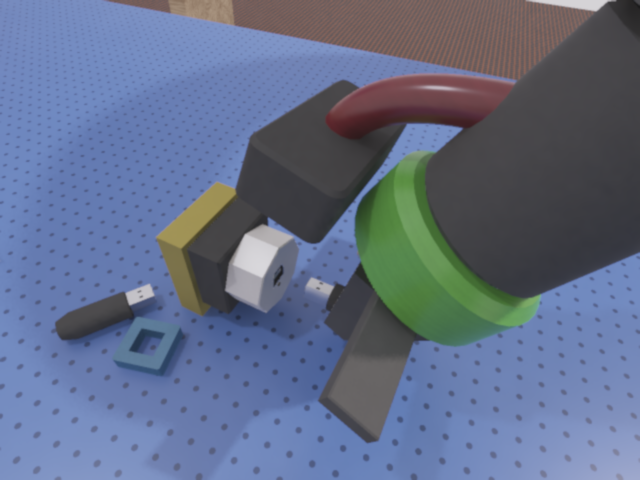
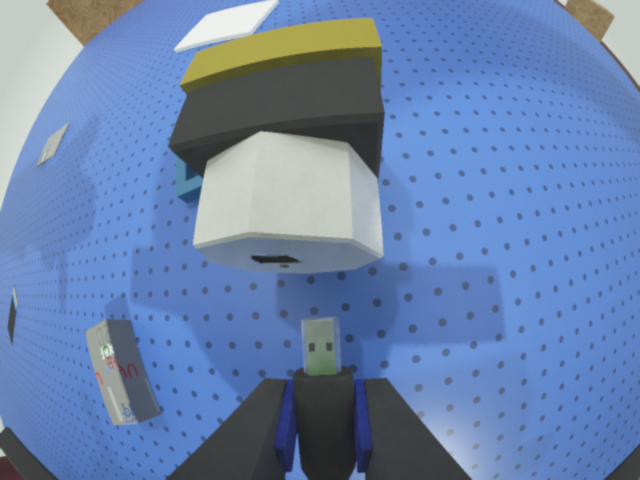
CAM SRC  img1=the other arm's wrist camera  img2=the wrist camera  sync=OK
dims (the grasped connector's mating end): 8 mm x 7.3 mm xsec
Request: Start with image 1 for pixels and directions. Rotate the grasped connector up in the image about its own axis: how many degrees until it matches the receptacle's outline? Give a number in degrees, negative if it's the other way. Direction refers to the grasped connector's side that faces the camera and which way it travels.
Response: -6
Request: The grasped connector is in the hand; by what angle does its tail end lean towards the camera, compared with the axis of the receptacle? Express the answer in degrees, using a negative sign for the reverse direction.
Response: -3
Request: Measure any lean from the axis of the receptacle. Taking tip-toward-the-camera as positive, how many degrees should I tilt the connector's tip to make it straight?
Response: -3 degrees
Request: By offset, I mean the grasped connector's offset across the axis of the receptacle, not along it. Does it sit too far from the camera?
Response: Yes.
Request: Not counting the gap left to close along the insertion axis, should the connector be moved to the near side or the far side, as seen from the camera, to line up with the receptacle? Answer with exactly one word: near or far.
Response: near
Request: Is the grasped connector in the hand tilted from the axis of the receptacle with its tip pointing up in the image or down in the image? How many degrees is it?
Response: 1° down
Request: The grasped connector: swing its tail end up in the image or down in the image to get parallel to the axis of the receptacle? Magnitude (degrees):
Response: 1° down
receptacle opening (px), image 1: (278, 274)
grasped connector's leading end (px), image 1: (307, 286)
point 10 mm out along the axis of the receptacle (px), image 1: (298, 283)
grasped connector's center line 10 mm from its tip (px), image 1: (327, 294)
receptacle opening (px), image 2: (274, 259)
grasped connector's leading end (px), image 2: (320, 318)
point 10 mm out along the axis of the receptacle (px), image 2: (272, 312)
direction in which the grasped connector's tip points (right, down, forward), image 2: [-0.05, -0.97, 0.25]
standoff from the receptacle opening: 11 mm
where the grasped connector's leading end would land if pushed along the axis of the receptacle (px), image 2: (319, 266)
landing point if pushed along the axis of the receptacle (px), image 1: (286, 277)
